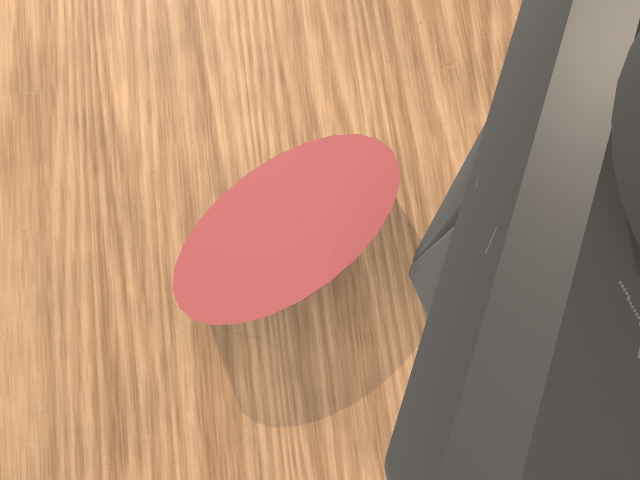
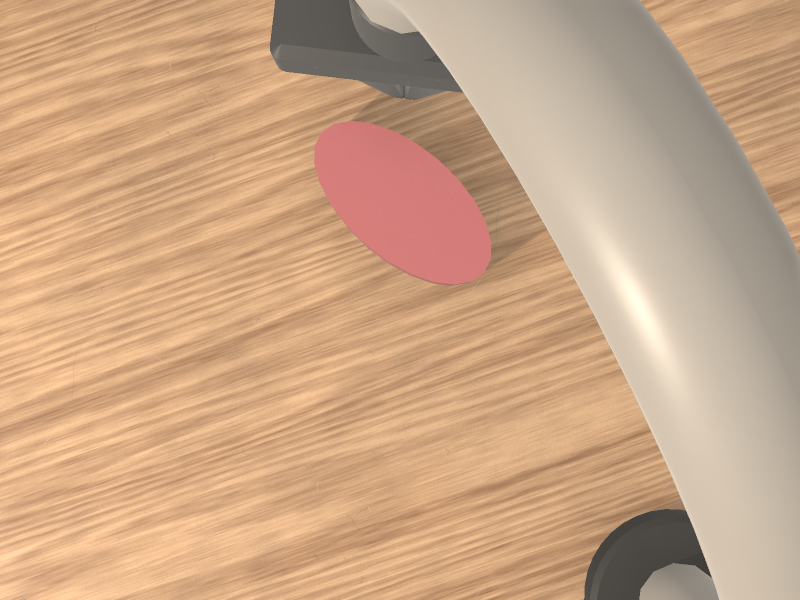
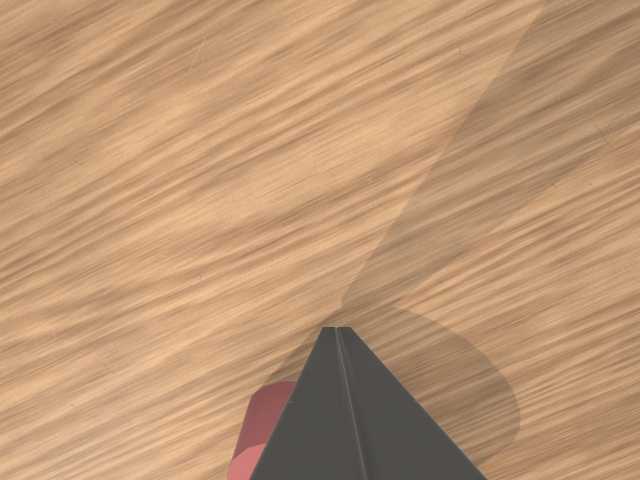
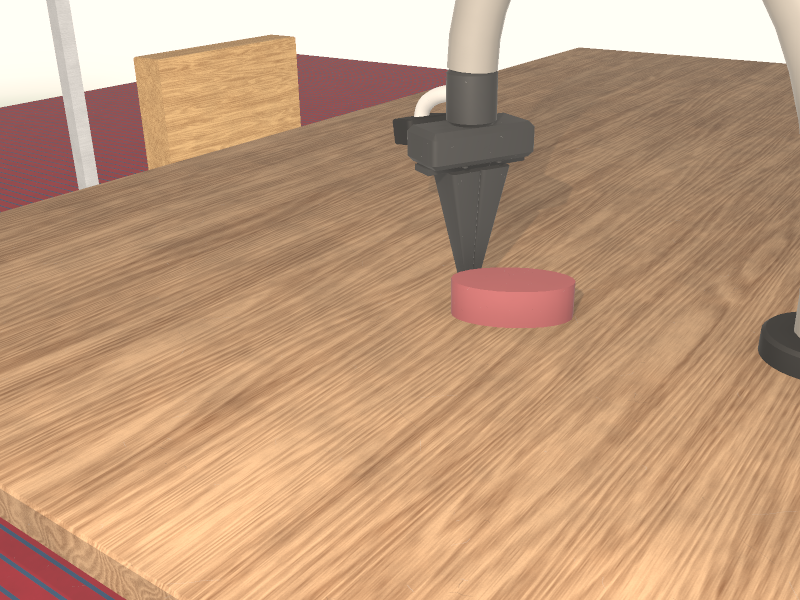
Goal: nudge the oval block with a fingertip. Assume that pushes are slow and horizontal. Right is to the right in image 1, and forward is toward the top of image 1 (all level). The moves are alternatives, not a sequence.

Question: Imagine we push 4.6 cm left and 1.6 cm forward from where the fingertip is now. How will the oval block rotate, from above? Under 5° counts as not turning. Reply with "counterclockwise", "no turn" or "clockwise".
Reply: counterclockwise

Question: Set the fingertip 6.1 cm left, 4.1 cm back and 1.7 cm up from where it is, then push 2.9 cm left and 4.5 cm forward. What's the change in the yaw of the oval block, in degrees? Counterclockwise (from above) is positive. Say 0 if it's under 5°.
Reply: -35

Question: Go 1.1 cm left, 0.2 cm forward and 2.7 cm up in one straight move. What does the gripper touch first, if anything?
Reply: Nothing

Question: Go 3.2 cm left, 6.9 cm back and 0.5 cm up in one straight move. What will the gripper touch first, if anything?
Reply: Nothing
